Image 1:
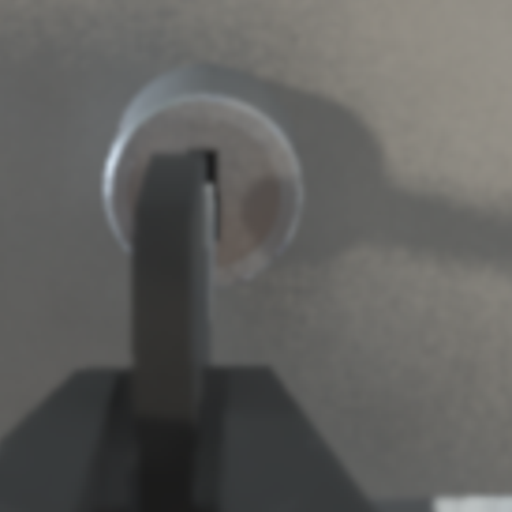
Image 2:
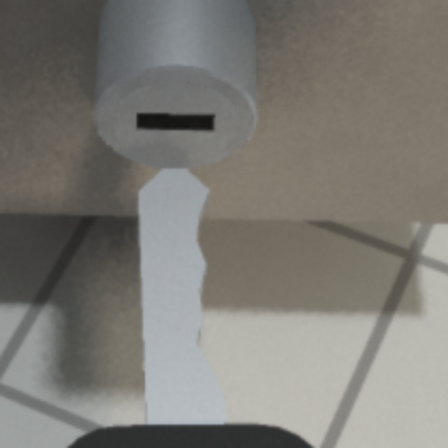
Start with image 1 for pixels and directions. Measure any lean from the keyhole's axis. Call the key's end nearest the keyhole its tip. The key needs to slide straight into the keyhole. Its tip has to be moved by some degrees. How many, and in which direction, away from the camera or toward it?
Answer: 3 degrees, toward the camera.
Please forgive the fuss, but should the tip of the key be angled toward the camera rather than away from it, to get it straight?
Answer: Yes
